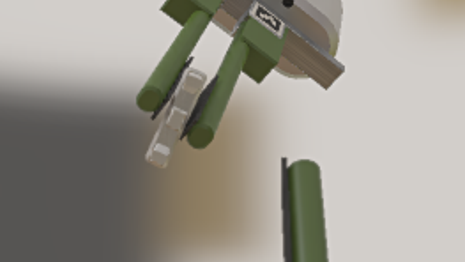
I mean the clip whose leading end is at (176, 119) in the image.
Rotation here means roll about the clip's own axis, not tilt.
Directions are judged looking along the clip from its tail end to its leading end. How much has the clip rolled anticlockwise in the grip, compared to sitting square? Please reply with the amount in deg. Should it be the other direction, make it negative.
-12

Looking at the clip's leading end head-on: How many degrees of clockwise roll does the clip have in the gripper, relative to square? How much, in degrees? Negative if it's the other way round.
-12

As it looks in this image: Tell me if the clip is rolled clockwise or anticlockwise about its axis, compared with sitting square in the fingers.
Anticlockwise
